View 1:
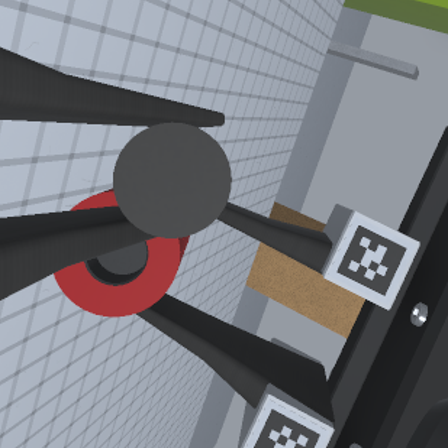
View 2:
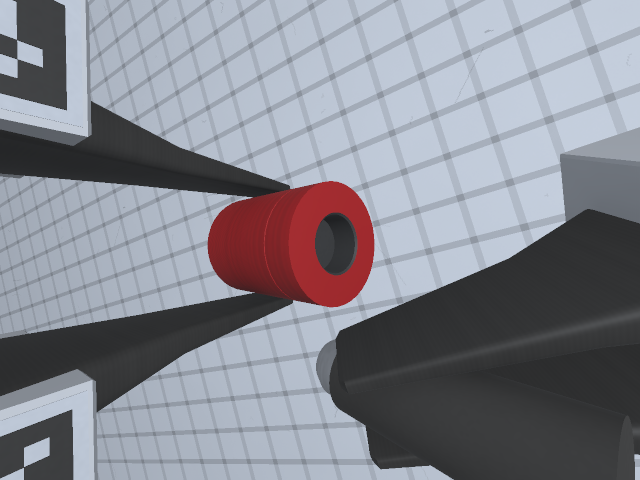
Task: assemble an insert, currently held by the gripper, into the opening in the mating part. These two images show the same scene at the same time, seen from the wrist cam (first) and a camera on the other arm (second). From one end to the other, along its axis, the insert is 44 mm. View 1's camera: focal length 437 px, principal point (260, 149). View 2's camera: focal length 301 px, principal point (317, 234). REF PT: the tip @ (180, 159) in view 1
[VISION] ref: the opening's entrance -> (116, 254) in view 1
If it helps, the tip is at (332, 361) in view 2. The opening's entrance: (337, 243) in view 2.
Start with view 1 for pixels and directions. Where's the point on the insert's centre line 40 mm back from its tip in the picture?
(174, 177)

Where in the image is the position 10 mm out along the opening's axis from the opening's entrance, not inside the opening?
(103, 266)

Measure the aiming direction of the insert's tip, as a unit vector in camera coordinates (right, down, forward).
[-0.16, -0.04, 0.99]

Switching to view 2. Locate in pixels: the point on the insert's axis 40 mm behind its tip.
(574, 469)

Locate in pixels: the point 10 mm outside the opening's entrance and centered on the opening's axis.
(374, 243)

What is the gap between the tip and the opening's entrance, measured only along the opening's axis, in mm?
0.5 mm

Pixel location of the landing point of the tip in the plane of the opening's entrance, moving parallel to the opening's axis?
(330, 361)

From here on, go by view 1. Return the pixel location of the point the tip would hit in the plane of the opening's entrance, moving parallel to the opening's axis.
(180, 159)

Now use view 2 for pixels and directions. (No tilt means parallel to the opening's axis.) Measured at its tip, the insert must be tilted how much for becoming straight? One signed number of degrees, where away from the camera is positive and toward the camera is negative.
-4.6°

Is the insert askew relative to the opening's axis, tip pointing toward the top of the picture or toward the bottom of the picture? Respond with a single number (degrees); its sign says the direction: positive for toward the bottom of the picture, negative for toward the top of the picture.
-1.5

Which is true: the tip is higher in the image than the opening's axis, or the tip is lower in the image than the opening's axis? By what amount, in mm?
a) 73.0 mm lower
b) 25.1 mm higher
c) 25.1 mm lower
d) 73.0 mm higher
c

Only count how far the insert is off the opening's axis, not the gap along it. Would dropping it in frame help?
No
